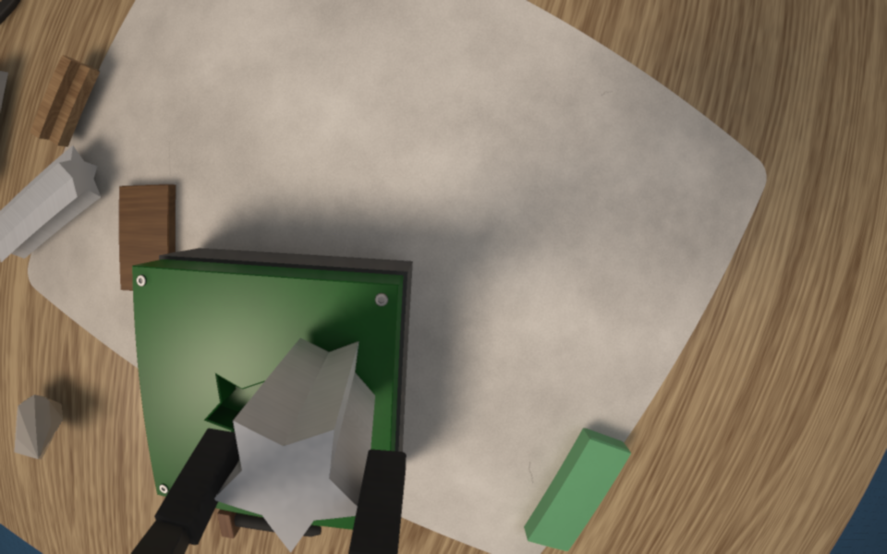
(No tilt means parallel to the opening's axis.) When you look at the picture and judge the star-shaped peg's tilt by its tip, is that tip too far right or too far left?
The tip is too far left.

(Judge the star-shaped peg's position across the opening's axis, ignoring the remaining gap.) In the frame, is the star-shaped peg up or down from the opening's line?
It's up from the line in the frame.

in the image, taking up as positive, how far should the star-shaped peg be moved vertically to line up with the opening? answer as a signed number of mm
-17.2 mm

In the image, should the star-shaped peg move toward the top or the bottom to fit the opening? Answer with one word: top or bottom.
bottom

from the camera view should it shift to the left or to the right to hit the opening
to the left

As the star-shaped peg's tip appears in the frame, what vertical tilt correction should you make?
Tip tilted up

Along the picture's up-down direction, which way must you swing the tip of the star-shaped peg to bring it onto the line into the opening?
Upward

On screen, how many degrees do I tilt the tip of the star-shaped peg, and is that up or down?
2°, up
